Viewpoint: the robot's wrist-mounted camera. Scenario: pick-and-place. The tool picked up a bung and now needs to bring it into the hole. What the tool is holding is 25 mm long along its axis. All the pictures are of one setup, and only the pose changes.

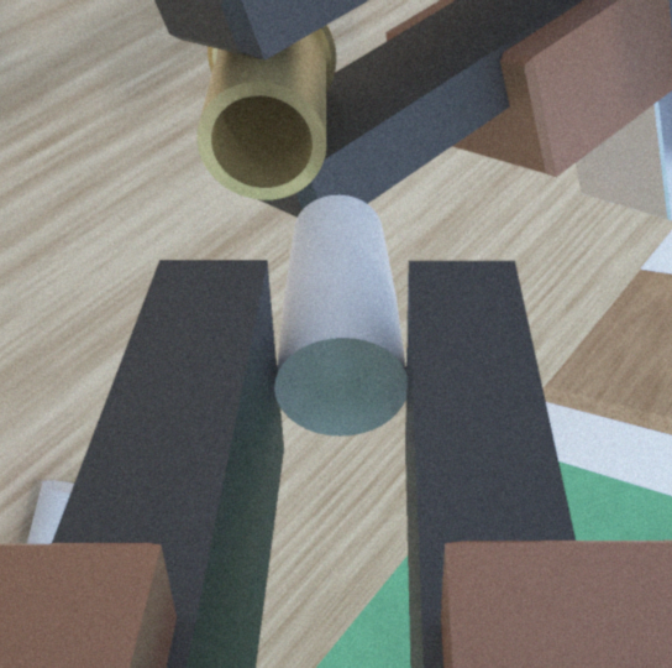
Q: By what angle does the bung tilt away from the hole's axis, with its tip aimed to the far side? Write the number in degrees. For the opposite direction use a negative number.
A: -2
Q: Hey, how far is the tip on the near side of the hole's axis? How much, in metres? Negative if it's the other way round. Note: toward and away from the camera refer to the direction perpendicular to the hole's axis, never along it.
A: -0.0049
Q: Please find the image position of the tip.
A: (338, 233)
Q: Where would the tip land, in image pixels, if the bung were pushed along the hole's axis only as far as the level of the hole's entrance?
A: (337, 186)
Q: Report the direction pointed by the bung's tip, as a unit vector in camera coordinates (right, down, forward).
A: [-0.07, -0.63, 0.78]
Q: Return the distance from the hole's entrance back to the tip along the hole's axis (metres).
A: 0.0108

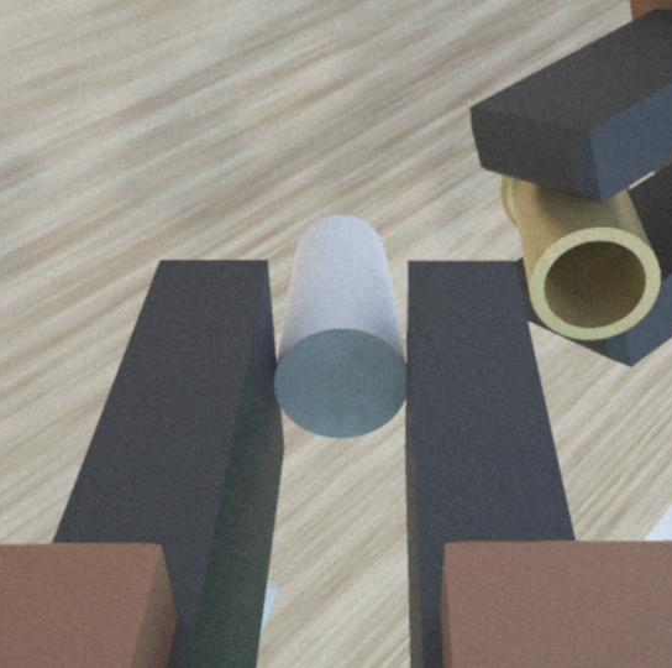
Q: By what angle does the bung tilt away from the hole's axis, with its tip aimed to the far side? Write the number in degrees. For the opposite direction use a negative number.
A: 1
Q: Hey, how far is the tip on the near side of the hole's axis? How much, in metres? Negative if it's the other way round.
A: 0.0068
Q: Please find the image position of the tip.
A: (340, 254)
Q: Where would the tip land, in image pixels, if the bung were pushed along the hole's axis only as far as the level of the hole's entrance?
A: (341, 252)
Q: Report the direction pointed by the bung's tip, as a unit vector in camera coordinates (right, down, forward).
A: [-0.06, -0.52, 0.85]
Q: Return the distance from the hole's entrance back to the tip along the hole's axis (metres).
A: 0.0006
